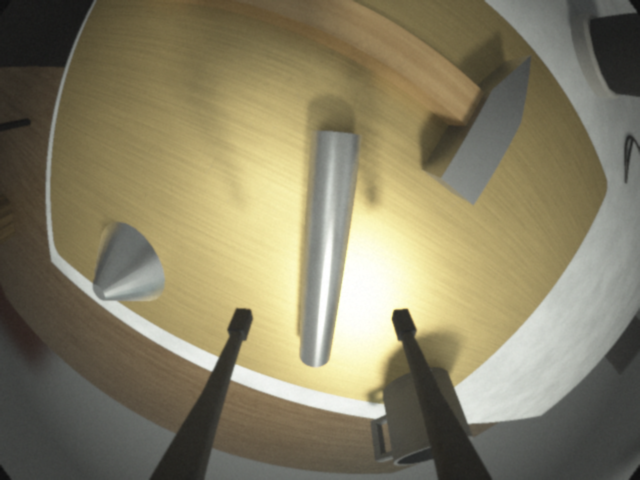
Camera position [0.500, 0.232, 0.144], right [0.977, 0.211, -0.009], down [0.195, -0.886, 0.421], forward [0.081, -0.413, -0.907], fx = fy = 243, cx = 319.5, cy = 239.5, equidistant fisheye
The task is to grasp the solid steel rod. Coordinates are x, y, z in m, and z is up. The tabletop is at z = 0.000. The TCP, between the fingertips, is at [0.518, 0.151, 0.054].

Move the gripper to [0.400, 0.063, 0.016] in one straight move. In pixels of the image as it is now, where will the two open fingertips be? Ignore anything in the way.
[142, 320] and [203, 331]

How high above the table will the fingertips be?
0.016 m

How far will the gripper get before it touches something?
All the way

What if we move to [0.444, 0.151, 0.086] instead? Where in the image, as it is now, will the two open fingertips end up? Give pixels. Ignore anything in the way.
[102, 315] and [222, 338]

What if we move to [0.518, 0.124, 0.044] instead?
[254, 334] and [371, 335]

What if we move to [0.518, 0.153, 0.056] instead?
[252, 312] and [394, 312]

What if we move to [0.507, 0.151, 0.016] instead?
[249, 270] and [361, 271]

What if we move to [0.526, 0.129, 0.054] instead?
[263, 342] and [389, 342]

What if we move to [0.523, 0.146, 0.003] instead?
[276, 271] and [378, 271]

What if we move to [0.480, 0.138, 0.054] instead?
[188, 313] and [312, 322]

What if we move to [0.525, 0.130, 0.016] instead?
[273, 300] and [377, 300]
